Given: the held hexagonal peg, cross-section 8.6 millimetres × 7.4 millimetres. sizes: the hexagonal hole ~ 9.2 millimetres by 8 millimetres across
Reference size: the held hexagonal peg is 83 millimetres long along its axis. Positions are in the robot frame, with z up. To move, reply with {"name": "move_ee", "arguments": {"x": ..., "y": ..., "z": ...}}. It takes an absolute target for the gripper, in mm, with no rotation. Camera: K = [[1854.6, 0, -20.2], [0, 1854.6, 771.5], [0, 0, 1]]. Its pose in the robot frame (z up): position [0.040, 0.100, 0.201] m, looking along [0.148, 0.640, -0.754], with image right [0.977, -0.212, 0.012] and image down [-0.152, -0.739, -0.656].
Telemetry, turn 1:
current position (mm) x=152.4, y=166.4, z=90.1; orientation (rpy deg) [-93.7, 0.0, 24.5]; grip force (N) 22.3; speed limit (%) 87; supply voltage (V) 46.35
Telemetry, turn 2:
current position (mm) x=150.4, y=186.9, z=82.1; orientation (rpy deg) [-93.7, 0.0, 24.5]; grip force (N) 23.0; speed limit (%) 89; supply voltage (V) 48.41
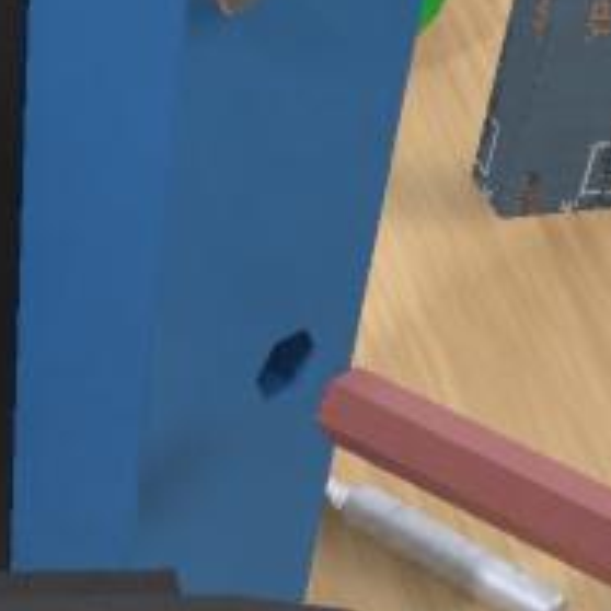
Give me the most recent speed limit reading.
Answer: 89%
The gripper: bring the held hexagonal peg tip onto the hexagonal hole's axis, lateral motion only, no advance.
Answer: {"name": "move_ee", "arguments": {"x": 151.0, "y": 187.2, "z": 81.2}}
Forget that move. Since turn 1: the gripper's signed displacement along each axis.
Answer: x=-2.0, y=20.5, z=-8.0
